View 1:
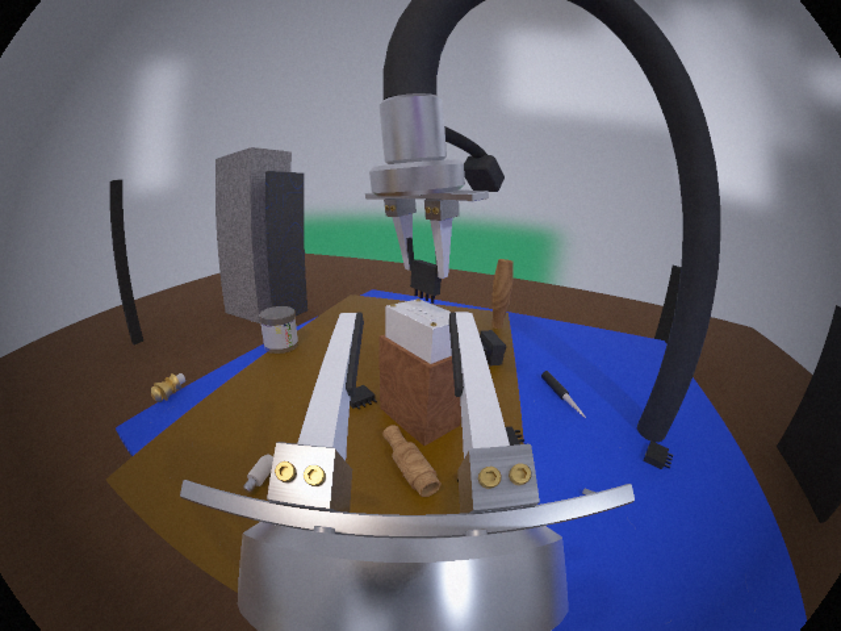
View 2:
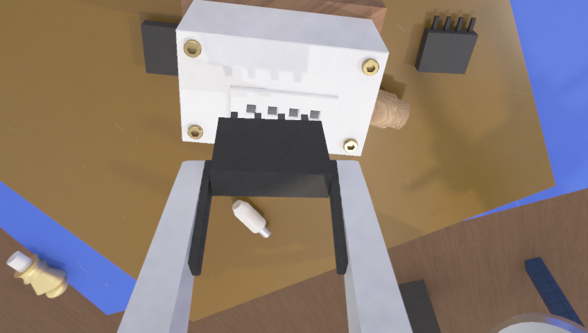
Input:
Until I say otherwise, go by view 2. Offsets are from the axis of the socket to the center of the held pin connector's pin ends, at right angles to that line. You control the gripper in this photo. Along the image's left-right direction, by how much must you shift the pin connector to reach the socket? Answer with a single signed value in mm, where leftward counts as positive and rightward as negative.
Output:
-5 mm
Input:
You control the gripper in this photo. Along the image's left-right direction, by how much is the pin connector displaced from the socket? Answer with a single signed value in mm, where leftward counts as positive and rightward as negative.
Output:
+5 mm
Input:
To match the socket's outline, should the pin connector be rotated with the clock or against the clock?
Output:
with
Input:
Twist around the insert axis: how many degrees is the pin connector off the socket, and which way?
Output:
2°, counterclockwise
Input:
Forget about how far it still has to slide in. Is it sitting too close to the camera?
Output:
Yes
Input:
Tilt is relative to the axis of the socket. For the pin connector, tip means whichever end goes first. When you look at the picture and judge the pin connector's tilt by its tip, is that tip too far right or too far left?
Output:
The tip is too far left.
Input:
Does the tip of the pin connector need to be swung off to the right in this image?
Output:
Yes.
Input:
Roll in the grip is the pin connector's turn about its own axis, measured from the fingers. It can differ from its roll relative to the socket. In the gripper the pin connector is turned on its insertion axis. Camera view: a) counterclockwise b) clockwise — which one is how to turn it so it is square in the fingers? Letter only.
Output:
a
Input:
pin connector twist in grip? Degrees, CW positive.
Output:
+4°
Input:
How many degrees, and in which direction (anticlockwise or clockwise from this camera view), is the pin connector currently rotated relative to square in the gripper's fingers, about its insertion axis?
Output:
4°, clockwise
